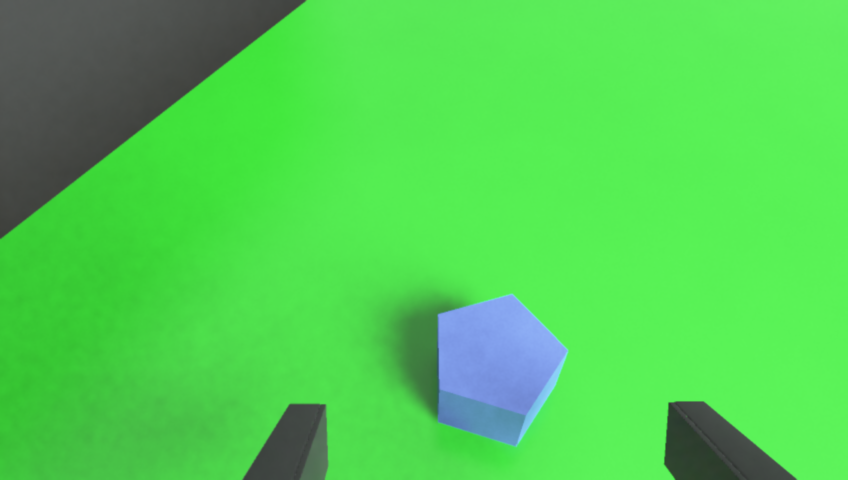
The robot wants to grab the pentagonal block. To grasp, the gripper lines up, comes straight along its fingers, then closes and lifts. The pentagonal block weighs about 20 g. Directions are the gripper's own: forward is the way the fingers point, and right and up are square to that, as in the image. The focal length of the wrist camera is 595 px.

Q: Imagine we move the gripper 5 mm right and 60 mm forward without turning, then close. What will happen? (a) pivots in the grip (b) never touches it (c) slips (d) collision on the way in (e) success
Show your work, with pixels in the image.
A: Open fingertips: (374, 338) and (605, 337)
Their height above the table: 10 mm
Way in: clear.
The fingers overlap it by 28 mm from their tips.
Width at the pads: 36 mm
Once gripped, the pads press on it head-on.
Weight: about 20 g
Center of mass: (493, 368)
The pads can hold that.
Answer: e

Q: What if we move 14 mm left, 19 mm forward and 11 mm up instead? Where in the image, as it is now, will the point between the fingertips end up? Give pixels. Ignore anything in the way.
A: (428, 351)

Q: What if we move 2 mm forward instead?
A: (495, 428)

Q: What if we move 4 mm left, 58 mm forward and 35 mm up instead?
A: (461, 228)

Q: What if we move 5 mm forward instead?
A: (494, 421)
